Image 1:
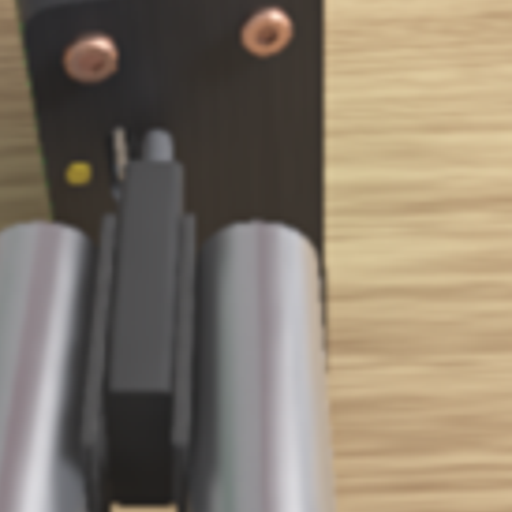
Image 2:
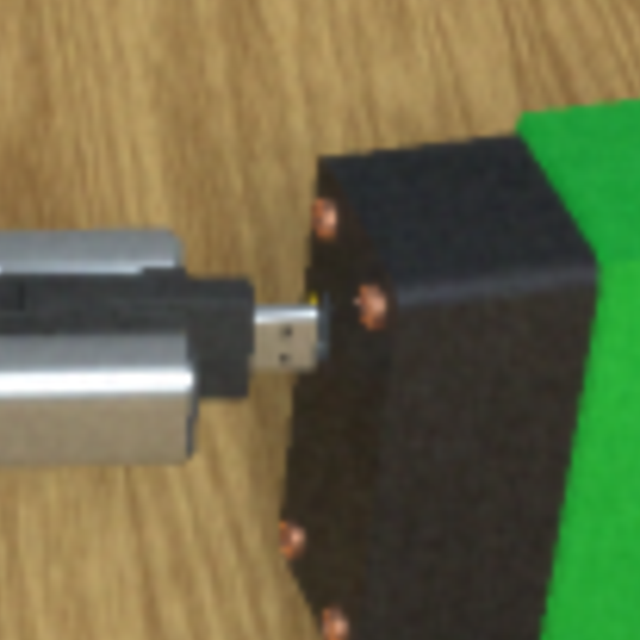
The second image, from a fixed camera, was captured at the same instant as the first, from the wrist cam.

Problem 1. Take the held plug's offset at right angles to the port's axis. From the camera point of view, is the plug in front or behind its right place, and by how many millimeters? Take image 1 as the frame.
In front, 0.8 mm
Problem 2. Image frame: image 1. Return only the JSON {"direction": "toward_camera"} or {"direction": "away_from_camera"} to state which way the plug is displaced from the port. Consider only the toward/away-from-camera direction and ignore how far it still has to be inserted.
{"direction": "toward_camera"}
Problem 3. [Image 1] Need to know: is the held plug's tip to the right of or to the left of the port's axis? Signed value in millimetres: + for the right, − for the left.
3.1
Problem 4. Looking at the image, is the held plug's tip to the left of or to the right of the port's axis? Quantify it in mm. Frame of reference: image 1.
Right, 3.1 mm
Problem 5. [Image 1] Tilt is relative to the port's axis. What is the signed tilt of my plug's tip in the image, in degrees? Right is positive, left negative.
11.4°
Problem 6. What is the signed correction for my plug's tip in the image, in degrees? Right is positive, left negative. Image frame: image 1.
-11.4°
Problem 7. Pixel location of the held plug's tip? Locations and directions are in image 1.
(157, 164)
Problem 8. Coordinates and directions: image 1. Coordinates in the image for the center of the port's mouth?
(123, 165)
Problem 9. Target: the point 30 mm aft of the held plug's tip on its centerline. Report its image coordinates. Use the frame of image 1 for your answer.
(141, 436)
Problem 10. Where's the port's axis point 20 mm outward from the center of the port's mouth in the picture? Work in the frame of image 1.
(157, 321)
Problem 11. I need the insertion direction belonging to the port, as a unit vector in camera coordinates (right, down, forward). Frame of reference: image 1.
[-0.20, -0.58, 0.79]
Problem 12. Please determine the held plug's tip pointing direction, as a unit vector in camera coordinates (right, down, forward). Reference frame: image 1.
[0.00, -0.61, 0.79]
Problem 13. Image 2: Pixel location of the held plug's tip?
(316, 337)
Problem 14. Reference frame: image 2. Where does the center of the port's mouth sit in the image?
(324, 325)
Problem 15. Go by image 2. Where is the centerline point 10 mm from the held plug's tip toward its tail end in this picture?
(221, 339)
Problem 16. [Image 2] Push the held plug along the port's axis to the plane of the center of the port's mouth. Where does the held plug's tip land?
(334, 334)
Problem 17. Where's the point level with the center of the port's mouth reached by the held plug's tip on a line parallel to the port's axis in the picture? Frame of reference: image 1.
(154, 151)
